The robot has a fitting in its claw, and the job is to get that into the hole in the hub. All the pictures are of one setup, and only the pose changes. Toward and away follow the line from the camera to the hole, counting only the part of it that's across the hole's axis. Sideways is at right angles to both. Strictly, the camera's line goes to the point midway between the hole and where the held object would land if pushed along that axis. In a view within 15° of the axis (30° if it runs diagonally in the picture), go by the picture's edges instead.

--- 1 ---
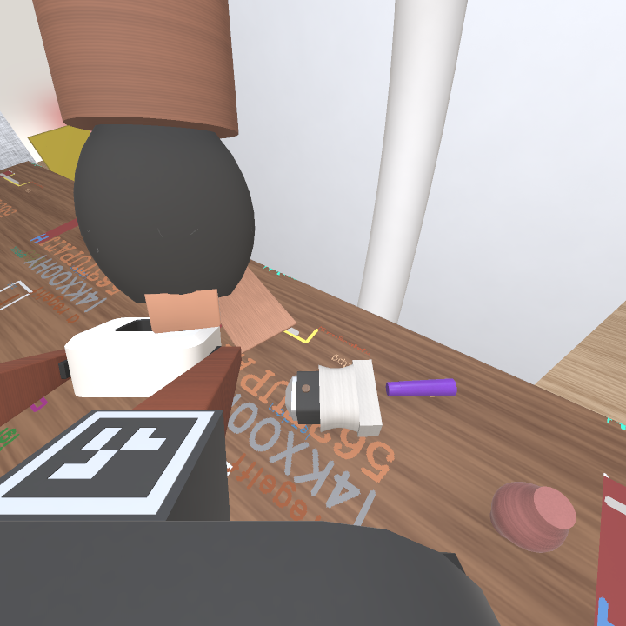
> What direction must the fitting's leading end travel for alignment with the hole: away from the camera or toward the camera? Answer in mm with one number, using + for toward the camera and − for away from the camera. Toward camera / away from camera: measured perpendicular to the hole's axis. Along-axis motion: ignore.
-6

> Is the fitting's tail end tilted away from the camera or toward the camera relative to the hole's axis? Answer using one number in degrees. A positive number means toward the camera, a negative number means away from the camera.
7.0

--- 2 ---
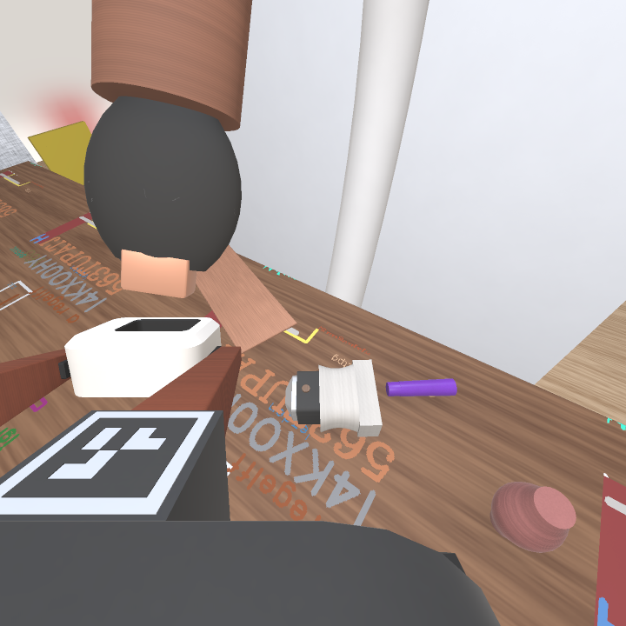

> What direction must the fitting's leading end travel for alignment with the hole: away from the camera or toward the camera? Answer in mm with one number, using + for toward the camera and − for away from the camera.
3

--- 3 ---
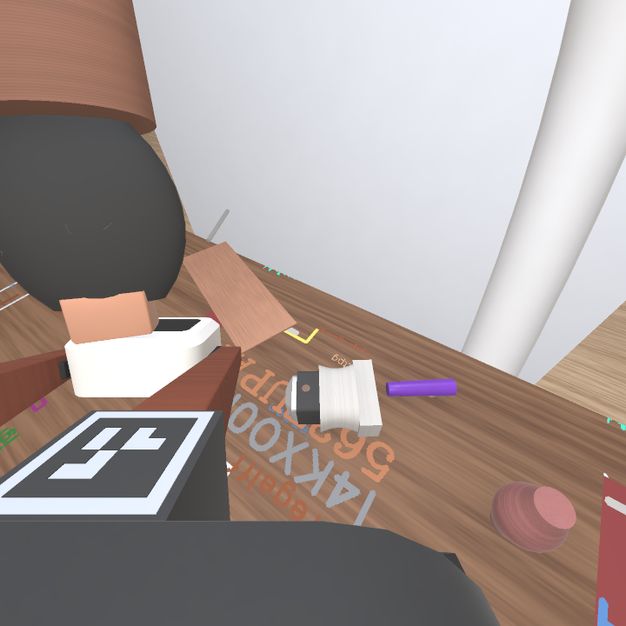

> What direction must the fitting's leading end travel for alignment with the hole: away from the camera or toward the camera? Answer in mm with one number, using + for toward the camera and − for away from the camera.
-7

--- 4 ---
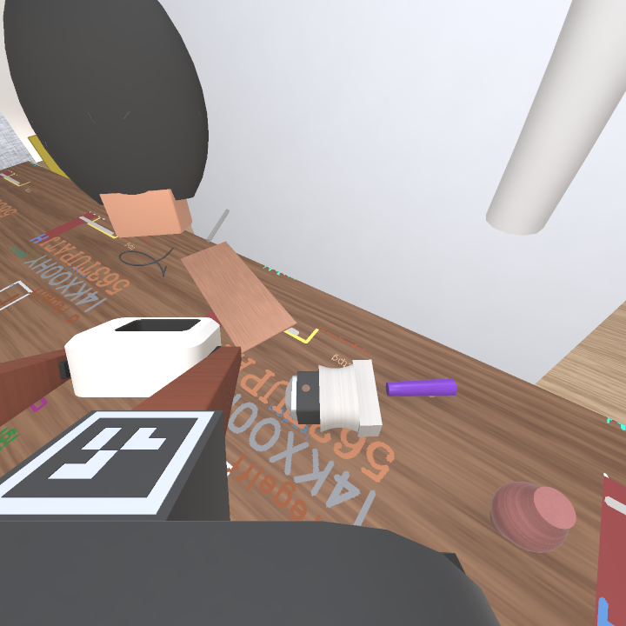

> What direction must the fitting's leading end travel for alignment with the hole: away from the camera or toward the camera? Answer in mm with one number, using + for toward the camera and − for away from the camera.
1

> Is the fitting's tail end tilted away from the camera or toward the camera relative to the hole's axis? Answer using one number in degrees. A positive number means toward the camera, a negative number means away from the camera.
14.8
